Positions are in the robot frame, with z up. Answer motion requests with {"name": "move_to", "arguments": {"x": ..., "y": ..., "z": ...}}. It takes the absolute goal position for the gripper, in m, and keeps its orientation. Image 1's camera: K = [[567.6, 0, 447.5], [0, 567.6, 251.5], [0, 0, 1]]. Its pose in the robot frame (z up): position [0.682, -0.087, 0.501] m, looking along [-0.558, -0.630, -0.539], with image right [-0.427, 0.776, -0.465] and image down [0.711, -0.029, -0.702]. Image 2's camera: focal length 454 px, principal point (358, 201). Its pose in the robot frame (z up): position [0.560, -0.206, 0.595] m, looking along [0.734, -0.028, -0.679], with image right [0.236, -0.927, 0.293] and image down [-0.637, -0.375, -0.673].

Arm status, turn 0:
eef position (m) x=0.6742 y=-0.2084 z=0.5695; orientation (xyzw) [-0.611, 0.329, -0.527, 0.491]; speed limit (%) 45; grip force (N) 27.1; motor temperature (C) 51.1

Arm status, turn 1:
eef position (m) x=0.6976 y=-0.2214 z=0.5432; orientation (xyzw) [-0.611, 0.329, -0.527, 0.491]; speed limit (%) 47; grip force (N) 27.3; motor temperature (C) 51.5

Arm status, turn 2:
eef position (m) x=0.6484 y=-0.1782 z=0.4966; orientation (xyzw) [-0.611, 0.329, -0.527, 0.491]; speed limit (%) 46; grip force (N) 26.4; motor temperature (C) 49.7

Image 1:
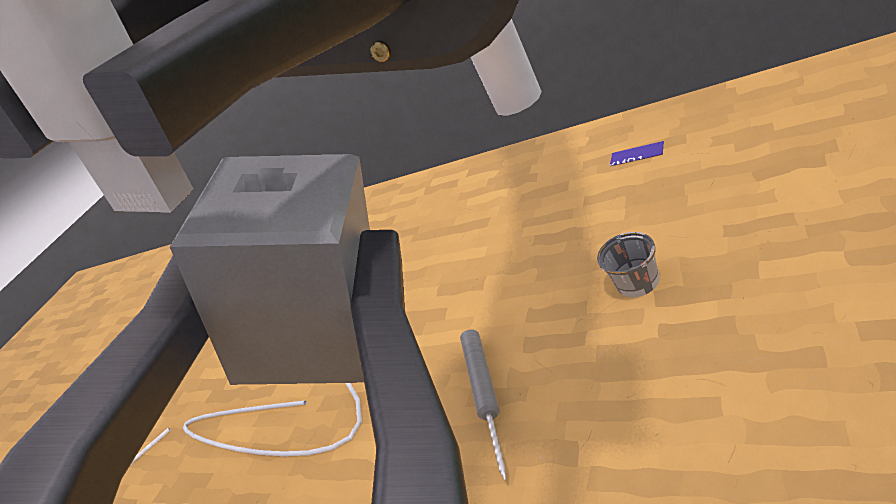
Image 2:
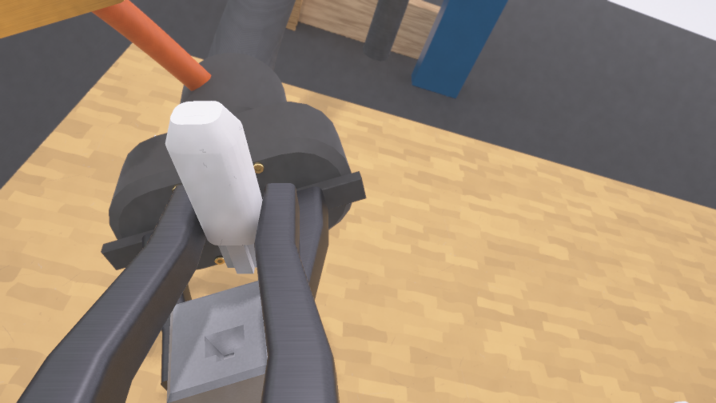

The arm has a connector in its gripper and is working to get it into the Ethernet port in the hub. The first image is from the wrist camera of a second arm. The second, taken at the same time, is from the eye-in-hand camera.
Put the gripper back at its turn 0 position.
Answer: {"name": "move_to", "arguments": {"x": 0.6742, "y": -0.2084, "z": 0.5695}}
